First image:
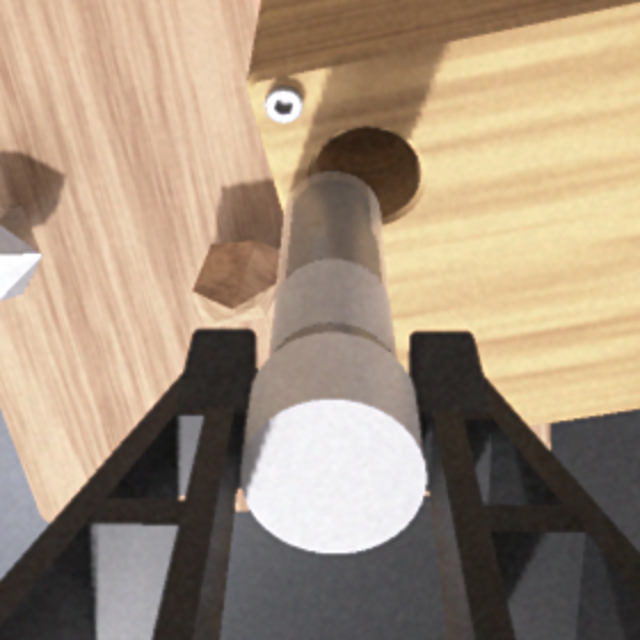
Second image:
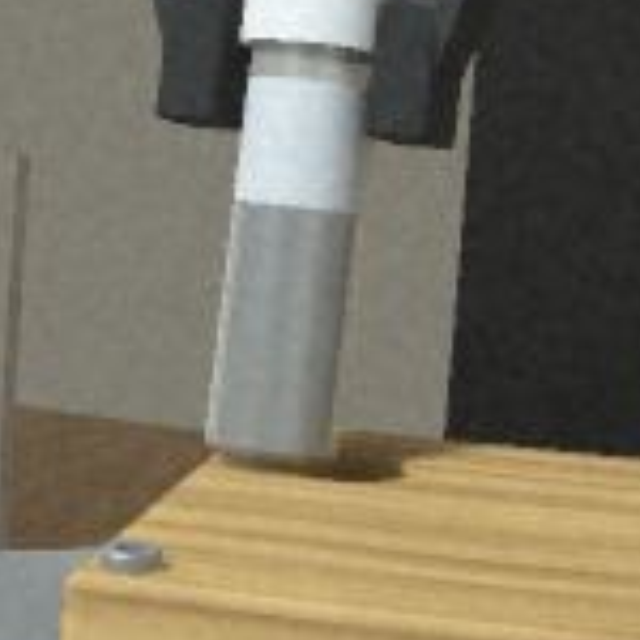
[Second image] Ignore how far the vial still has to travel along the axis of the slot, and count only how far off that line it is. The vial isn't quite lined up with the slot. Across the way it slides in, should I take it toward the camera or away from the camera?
away

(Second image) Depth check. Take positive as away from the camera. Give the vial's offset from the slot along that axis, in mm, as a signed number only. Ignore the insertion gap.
-3.4

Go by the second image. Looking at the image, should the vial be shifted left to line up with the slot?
No

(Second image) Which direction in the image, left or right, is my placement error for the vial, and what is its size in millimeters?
Left, 7.7 mm

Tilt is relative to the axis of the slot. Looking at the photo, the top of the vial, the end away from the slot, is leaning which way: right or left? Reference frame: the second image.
right

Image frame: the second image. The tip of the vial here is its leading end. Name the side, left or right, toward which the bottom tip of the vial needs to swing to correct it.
right

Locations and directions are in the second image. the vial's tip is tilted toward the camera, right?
yes

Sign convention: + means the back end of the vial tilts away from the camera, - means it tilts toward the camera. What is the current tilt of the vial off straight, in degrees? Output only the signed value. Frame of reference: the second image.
+7
